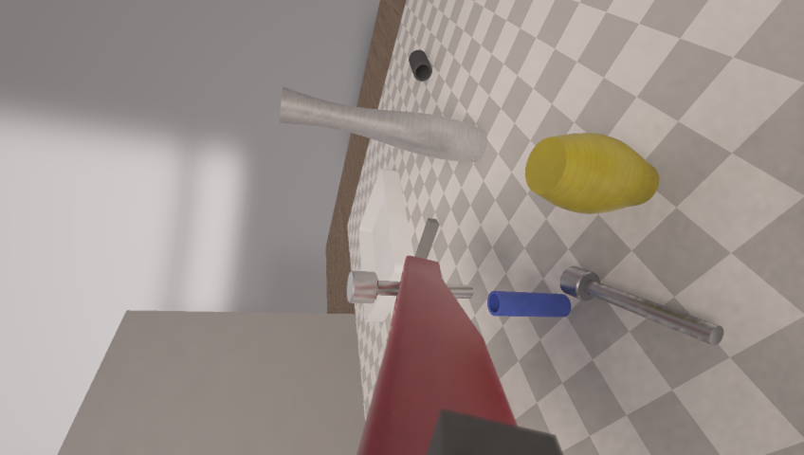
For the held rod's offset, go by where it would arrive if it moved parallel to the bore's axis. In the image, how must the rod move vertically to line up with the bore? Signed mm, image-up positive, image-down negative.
-4.5 mm
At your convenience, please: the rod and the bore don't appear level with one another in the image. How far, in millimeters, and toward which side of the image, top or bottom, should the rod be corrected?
Toward the bottom, 4.5 mm
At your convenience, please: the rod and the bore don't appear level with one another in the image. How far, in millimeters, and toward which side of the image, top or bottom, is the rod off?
Toward the top, 4.5 mm
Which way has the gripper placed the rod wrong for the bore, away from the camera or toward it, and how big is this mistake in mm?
Away from the camera, 6.8 mm.
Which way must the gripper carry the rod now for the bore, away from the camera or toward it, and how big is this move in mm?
Toward the camera, 6.8 mm.
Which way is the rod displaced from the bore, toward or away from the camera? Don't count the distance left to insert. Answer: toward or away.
away
